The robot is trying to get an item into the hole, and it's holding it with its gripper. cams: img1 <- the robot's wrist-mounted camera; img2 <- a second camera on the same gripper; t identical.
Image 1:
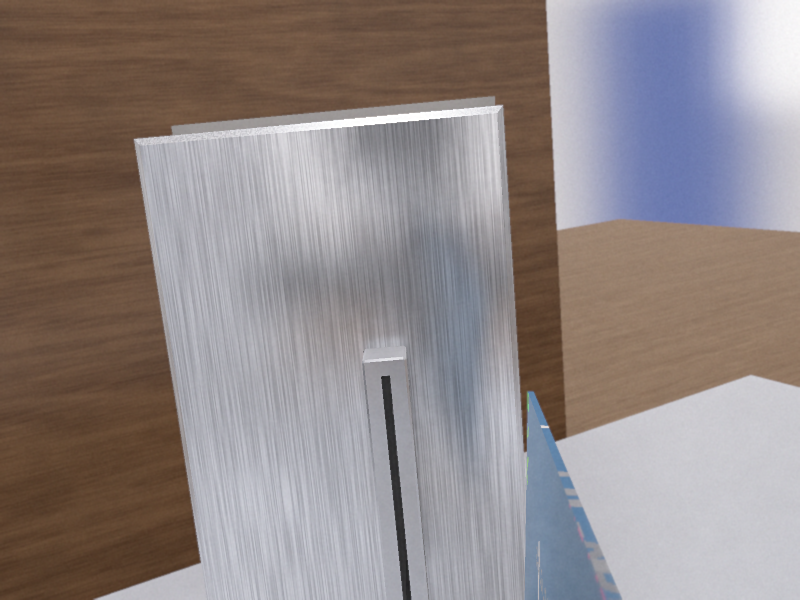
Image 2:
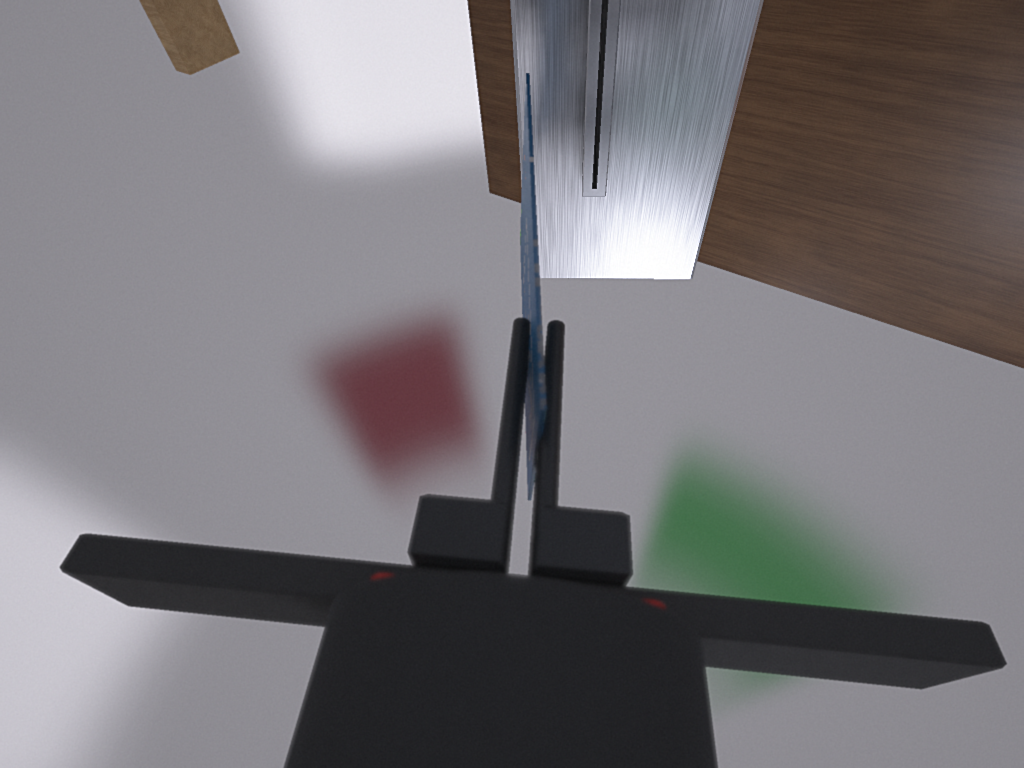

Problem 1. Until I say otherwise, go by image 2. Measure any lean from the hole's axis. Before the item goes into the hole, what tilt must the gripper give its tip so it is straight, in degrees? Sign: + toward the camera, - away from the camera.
-11°
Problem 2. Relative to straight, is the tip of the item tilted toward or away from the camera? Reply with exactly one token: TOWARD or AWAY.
TOWARD
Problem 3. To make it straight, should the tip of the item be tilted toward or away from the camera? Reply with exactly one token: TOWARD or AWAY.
AWAY
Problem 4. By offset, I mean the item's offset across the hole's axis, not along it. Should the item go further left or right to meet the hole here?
right
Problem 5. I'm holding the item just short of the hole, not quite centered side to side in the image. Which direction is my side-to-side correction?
Rightward.
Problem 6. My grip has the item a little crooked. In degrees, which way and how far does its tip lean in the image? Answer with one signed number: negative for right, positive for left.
6°
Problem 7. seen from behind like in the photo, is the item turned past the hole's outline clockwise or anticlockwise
clockwise
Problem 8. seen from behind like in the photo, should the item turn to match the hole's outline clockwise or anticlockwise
anticlockwise
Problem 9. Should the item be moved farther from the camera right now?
No
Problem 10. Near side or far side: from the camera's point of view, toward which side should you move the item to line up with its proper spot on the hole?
Near side
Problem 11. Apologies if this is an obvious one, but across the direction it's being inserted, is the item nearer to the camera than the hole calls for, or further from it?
further
